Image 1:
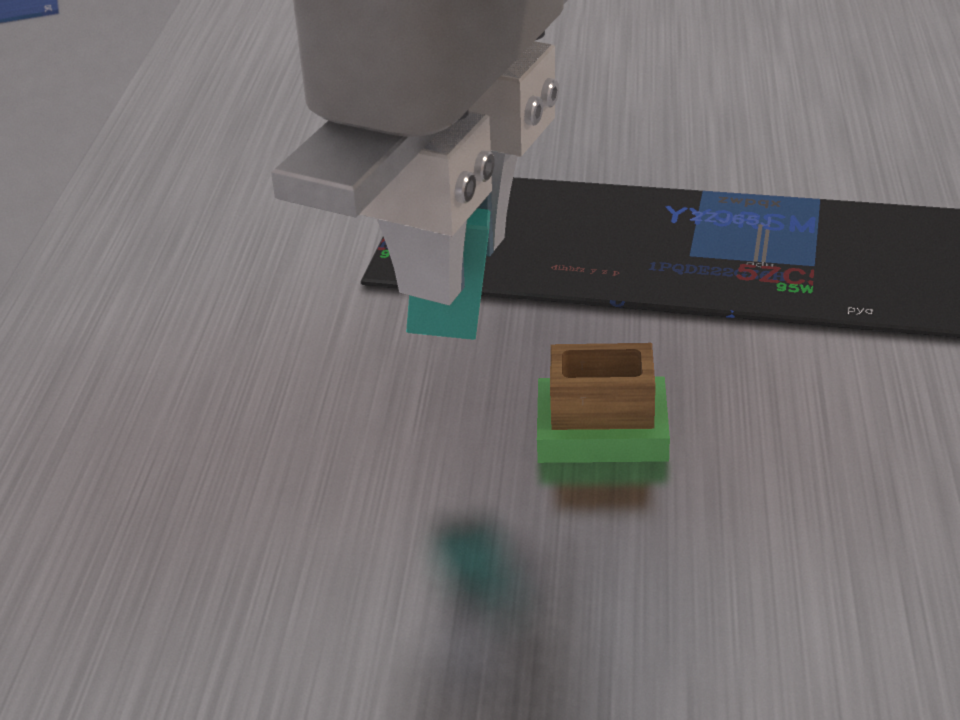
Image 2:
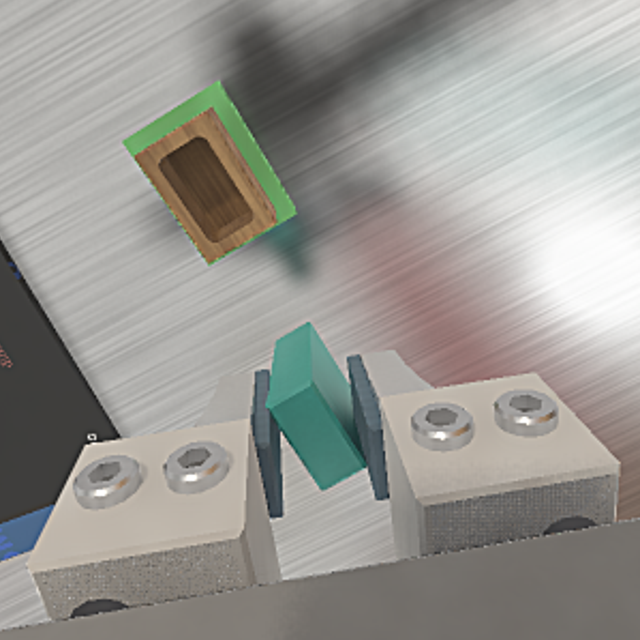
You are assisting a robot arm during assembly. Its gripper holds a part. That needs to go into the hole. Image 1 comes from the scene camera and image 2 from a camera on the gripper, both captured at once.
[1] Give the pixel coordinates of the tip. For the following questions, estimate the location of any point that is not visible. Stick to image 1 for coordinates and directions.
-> (441, 327)
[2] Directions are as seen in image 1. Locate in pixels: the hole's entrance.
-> (601, 363)
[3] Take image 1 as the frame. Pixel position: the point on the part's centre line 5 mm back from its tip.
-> (443, 309)
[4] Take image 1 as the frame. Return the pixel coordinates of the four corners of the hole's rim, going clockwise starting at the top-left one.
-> (562, 350), (640, 349), (642, 376), (562, 377)
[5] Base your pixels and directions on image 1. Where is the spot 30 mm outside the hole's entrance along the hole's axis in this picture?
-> (601, 249)
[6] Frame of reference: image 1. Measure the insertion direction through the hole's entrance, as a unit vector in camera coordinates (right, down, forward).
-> [0.06, 0.78, 0.62]
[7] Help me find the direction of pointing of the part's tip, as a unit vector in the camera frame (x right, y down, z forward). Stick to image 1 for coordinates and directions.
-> [-0.10, 0.77, 0.63]
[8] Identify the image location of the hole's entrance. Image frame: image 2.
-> (207, 191)
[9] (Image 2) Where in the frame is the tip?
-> (313, 364)
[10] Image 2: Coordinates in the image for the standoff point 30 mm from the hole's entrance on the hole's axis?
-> (188, 235)
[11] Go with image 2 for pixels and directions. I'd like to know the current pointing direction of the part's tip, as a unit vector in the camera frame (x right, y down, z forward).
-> [-0.04, -0.25, 0.97]
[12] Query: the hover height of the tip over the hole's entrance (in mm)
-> 11.1 mm
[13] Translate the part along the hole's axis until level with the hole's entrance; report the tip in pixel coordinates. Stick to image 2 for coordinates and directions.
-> (308, 338)
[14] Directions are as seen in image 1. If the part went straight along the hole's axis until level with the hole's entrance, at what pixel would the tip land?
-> (445, 367)
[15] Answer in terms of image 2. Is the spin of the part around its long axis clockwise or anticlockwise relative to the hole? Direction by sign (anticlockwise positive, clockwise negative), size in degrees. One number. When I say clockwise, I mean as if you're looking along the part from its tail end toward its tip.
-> 0.4
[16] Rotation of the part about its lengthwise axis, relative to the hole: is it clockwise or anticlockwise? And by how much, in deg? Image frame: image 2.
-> anticlockwise, 0.4 deg
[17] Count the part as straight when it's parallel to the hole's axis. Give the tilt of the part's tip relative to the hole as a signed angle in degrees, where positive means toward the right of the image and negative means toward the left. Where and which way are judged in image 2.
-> +4.3°
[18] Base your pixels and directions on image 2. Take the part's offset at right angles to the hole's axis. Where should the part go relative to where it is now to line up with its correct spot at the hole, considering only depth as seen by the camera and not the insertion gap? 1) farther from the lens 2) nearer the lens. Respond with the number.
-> 2
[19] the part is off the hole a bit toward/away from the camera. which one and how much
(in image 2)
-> away, 29.1 mm
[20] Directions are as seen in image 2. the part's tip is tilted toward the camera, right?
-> no
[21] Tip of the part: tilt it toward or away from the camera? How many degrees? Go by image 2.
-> Toward, 7.8°
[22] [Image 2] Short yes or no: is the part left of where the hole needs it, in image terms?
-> No
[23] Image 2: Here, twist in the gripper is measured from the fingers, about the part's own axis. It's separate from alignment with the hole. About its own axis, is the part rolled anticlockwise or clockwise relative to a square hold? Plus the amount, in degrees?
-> anticlockwise, 22.9 deg
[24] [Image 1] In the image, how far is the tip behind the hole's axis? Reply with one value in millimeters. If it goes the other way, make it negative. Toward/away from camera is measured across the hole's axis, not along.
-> 1.2
